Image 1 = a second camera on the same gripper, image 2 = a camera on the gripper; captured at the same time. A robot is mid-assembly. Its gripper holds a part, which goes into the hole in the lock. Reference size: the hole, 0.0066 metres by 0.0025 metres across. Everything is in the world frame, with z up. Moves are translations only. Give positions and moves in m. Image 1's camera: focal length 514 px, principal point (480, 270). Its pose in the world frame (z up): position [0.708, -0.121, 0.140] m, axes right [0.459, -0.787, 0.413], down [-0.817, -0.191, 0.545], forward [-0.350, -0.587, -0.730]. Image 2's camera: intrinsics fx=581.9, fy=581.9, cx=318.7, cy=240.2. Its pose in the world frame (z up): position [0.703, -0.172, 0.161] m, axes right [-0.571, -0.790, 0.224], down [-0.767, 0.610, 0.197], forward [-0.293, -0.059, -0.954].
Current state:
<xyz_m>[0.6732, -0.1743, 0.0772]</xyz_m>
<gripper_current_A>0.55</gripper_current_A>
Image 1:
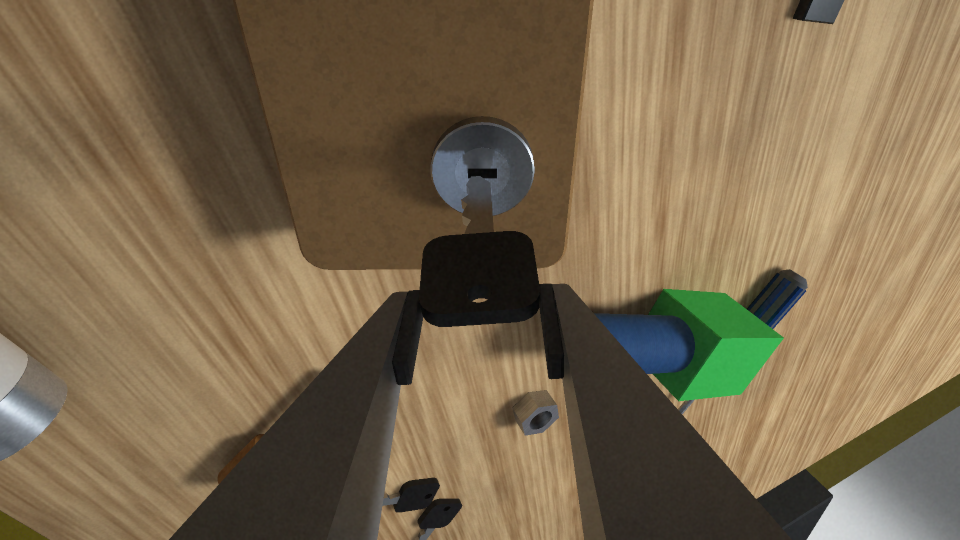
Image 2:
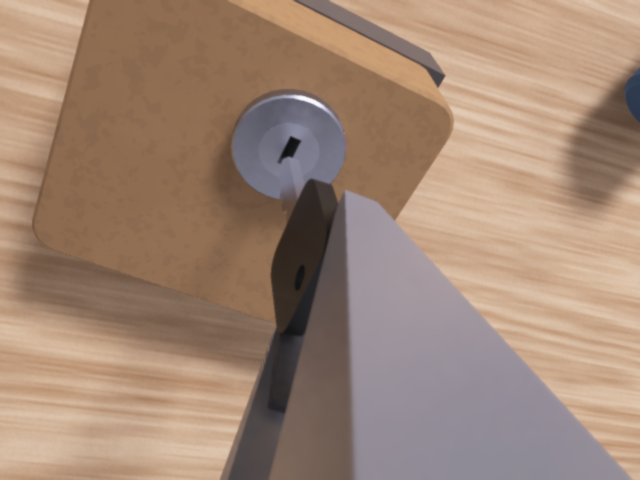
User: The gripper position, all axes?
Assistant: [0.6732, -0.1743, 0.0772]
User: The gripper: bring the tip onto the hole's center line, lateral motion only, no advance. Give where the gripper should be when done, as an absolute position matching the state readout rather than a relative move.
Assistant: [0.6739, -0.1754, 0.0778]
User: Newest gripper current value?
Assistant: 0.55 A
